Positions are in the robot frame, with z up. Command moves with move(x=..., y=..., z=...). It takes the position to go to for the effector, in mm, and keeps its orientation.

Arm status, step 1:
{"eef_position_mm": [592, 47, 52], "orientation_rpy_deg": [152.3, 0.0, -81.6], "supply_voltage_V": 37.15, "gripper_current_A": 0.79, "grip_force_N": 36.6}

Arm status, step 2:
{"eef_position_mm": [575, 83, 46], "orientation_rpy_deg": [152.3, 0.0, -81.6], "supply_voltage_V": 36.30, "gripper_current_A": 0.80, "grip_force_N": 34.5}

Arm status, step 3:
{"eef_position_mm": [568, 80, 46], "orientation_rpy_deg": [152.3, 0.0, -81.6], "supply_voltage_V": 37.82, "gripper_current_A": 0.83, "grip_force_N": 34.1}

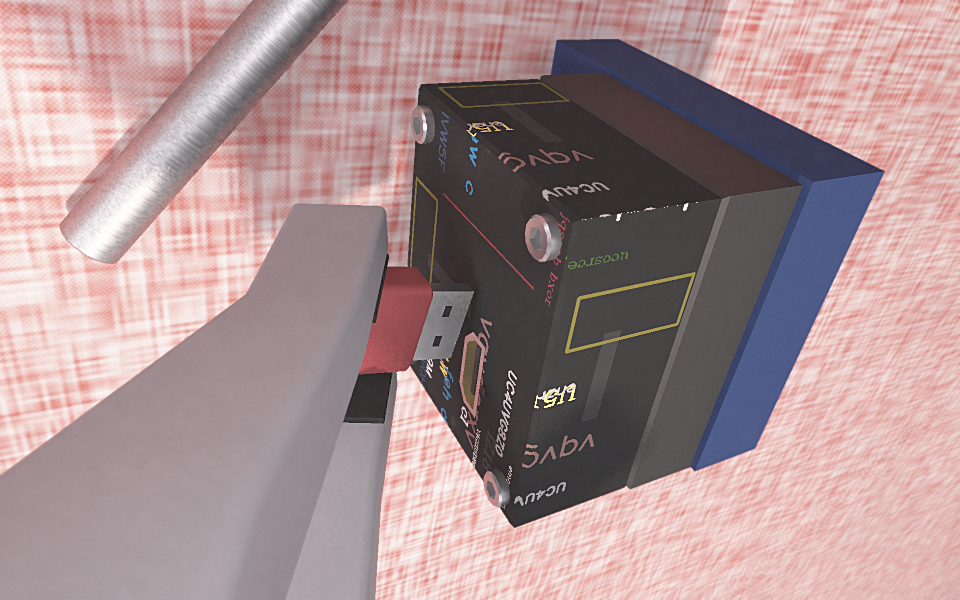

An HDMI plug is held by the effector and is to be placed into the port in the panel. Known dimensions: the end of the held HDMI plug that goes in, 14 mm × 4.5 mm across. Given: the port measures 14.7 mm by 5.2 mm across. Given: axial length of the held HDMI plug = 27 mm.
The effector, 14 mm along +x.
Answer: move(x=582, y=80, z=46)
